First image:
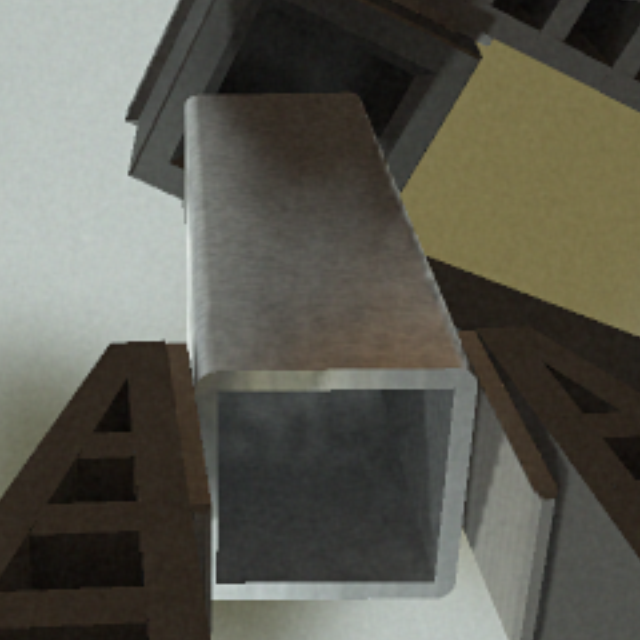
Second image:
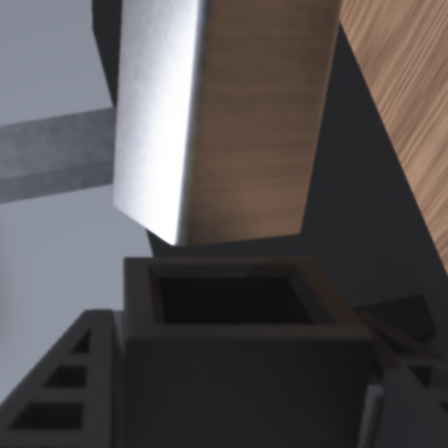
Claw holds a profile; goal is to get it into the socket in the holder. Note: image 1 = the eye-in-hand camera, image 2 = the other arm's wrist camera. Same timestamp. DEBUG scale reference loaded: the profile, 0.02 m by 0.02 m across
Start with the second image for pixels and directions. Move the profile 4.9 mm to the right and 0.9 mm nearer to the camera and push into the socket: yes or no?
No. Swing the profile's rear end 3 degrees to the left, pivoting on its tip. Turn it 26 degrees clockwise, as seen from its rear end. Then make that move, and slide it straight in.
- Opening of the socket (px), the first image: [299, 119]
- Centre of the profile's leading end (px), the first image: [271, 179]
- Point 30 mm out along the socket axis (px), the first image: [308, 217]
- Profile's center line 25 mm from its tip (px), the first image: [287, 262]
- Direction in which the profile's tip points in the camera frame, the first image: [0.02, -0.50, 0.86]
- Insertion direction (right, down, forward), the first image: [0.07, -0.54, 0.84]
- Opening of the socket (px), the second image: [232, 291]
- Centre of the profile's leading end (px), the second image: [203, 217]
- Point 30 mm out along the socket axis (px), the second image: [250, 68]
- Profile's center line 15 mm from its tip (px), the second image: [216, 105]
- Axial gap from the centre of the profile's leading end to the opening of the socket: 10.5 mm
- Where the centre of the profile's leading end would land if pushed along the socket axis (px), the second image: [199, 287]
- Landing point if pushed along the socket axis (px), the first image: [270, 147]
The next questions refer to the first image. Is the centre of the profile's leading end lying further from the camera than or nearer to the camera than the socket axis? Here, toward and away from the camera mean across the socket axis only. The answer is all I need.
Further
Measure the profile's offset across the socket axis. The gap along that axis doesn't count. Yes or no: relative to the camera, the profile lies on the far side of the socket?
Yes
